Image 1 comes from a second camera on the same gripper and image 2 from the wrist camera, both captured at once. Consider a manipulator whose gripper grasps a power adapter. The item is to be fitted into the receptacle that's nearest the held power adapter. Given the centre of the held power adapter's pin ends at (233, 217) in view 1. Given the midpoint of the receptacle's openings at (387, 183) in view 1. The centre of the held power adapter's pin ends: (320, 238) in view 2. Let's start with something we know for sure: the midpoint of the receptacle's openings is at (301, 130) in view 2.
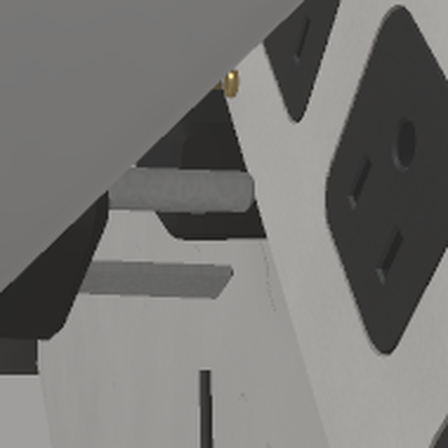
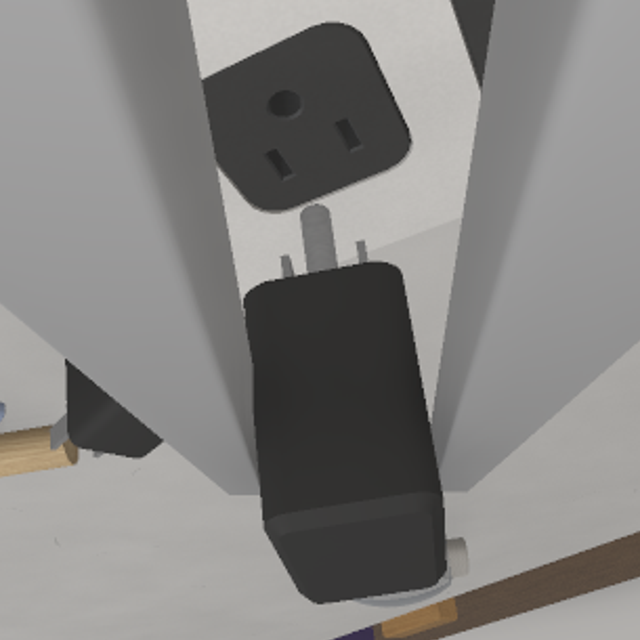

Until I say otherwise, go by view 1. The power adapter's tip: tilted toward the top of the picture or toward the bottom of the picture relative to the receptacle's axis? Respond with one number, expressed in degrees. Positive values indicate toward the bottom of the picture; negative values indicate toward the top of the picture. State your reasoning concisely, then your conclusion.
Tip at (233, 217)
10 mm back along its center line: (151, 214)
If it were straight, that would be at (150, 218)
The difference has a component of 3.7 px toward the top of the picture
At about 8.13 px/mm, that's 3.7 / 8.13 = 0.5 mm
Its tail end leans asin(0.5 / 10) = 3° that way, so its tip points toward the bottom of the picture
Answer: 3
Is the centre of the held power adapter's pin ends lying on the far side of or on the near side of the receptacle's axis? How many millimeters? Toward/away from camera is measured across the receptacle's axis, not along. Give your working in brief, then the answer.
View 1: tip at (233, 217), receptacle at (387, 183)
View 2: tip at (320, 238), receptacle at (301, 130)
Let g be the gap along the axis, d the offset away from view 1's camera, and s the offset downward in view 1
s ≈ 3.9 mm
In view 1 it looks 16.8 mm out along the axis: 0.93 g + 0.38 d - 0.01 s = 16.8
In view 2 it looks 0.6 mm across the axis (right is positive): -0.48 d + 0.88 s = 0.6
Solving: g = 15.7 mm, d = 5.9 mm
Answer: Far side, 5.9 mm
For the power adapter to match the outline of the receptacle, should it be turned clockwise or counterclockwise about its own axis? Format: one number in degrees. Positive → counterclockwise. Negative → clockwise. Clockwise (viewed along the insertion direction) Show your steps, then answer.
Across its tip, its midline runs from (226, 169) to (240, 268)
Matched to the receptacle, that would run from (221, 179) to (245, 259)
So it's rolled about 16° clockwise
Answer: 16
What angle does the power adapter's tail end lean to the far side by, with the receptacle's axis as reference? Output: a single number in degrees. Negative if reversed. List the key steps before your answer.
Tip at (233, 217)
10 mm back along its center line: (151, 214)
If it were straight, that would be at (150, 218)
The difference has a component of 1.0 px to the near side
At about 1.56 px/mm, that's 1.0 / 1.56 = 0.6 mm
Its tail end leans asin(0.6 / 10) = 3° that way, so its tip points to the far side
Answer: -3
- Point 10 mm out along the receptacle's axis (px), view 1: (298, 184)
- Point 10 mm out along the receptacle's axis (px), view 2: (308, 180)
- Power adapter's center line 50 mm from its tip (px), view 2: (358, 516)
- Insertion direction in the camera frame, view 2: [-0.12, -0.94, 0.32]
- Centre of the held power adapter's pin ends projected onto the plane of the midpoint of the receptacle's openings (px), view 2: (308, 161)
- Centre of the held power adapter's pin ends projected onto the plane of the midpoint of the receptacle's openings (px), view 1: (365, 216)
